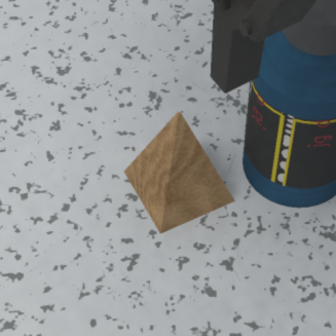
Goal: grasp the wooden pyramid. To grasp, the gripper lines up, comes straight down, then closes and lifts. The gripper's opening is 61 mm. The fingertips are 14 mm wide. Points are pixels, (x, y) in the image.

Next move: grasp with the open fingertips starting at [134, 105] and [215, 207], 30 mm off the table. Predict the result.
It's held firmly, and lifts cleanly.
